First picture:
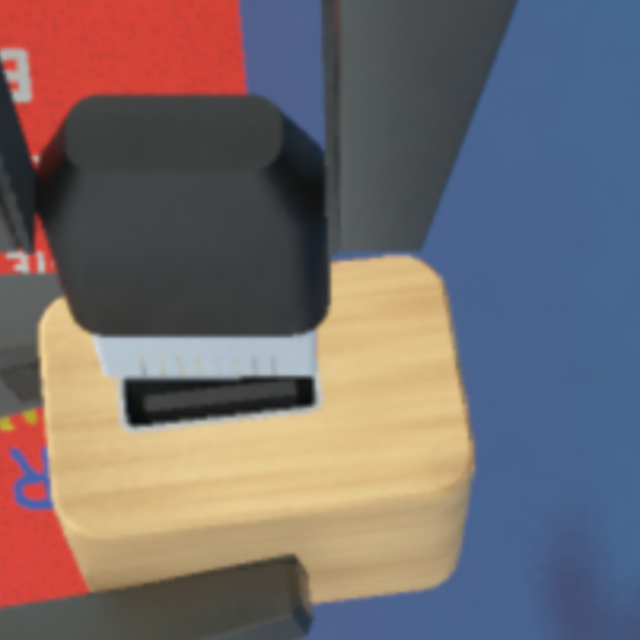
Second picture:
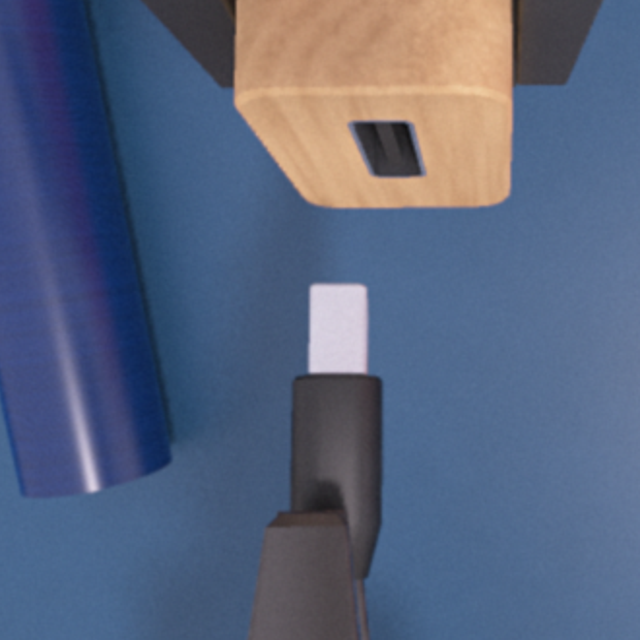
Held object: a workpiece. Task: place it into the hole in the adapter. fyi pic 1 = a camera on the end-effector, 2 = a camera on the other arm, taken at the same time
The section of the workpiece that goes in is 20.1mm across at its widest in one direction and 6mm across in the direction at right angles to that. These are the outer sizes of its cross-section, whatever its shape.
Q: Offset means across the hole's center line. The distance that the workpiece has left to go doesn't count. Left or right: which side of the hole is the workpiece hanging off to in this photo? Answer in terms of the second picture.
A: left
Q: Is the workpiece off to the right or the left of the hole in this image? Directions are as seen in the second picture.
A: The left
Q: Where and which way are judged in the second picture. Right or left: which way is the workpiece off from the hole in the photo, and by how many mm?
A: Left, 5.6 mm
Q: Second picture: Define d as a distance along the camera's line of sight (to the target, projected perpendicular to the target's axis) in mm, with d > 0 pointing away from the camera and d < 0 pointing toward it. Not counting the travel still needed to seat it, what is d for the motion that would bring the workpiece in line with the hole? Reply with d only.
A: -0.8
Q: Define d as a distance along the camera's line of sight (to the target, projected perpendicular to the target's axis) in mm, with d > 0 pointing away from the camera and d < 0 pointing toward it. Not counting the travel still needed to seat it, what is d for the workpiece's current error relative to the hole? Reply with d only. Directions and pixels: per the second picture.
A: 0.8
